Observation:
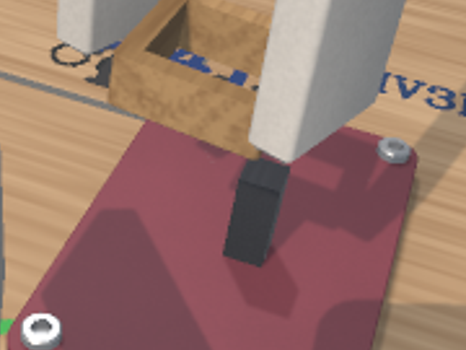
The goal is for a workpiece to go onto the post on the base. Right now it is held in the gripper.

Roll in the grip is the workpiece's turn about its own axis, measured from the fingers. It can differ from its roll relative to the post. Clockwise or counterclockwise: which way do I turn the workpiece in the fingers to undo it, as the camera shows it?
clockwise

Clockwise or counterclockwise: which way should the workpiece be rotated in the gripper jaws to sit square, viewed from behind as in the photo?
Clockwise

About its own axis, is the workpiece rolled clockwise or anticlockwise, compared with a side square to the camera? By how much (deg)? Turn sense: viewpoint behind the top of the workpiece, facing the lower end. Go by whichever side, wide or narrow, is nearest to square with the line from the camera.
13° clockwise

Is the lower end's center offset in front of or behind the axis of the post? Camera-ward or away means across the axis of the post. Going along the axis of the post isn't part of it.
In front

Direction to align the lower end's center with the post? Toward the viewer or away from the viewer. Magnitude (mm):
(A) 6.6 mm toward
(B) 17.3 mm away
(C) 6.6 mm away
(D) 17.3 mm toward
B

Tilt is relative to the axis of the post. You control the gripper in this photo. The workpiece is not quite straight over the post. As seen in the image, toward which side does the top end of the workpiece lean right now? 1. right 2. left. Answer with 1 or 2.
1

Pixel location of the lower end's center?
(208, 92)

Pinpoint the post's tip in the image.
(265, 172)

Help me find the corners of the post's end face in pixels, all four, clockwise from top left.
(250, 154), (291, 166), (280, 192), (238, 179)

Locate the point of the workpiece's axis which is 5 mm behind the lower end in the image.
(215, 61)

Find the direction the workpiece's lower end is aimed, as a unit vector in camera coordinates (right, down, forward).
[-0.14, 0.71, 0.69]

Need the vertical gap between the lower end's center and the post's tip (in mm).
25.4

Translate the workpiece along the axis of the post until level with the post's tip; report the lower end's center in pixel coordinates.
(185, 226)

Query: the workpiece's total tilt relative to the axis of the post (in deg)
3
